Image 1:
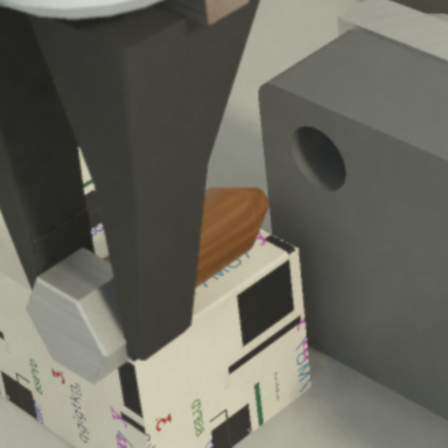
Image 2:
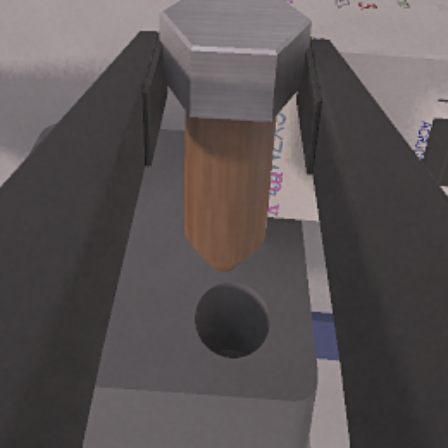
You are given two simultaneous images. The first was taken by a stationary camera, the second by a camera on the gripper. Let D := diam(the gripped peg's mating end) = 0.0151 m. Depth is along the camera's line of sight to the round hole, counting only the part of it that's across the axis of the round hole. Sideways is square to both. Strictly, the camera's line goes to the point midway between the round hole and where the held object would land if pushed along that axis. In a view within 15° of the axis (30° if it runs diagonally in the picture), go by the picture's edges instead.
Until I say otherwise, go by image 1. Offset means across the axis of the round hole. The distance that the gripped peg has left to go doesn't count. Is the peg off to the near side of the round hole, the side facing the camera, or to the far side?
near
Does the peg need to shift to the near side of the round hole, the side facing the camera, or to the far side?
far
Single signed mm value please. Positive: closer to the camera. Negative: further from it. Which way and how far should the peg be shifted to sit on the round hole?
-3
